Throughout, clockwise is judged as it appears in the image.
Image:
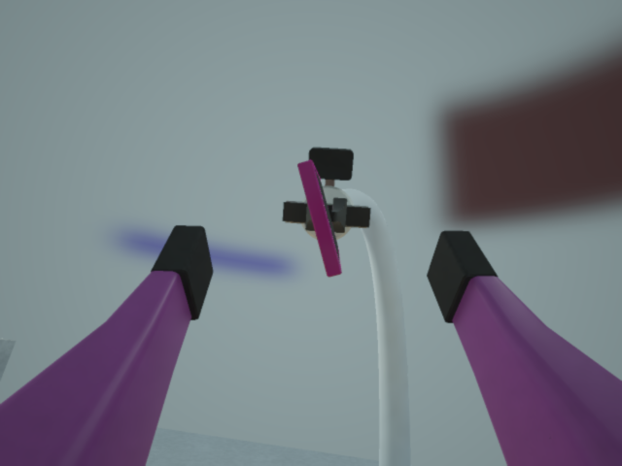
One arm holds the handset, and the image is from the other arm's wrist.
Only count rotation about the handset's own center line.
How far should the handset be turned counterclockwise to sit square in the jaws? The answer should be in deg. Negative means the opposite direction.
-19.0
